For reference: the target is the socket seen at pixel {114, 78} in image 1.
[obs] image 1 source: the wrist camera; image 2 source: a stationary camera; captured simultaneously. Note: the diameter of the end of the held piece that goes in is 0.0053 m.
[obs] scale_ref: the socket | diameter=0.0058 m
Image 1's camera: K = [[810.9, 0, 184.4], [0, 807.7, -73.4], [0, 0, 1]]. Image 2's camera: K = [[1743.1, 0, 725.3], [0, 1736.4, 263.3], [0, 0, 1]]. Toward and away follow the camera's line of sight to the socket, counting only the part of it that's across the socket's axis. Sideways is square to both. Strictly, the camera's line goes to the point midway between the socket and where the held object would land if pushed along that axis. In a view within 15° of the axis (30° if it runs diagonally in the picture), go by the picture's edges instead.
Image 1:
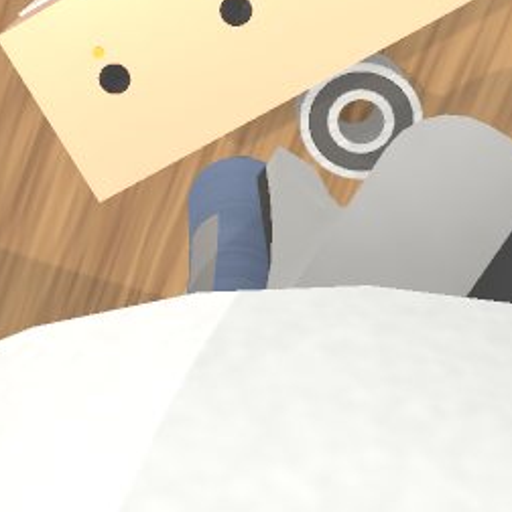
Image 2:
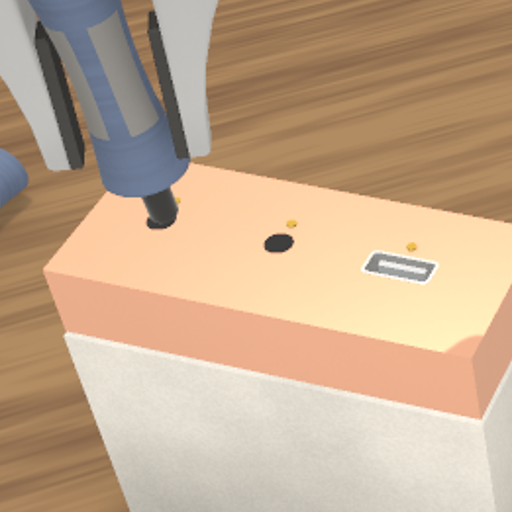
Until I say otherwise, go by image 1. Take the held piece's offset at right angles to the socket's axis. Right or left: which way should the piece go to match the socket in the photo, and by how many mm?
Left, 24.0 mm

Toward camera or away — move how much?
2.5 mm toward the camera.

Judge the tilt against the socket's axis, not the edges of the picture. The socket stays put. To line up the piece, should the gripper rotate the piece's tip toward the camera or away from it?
Rotate the tip 4° away from the camera.

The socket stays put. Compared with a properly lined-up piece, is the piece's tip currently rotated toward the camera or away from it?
The tip is rotated 4° toward the camera.
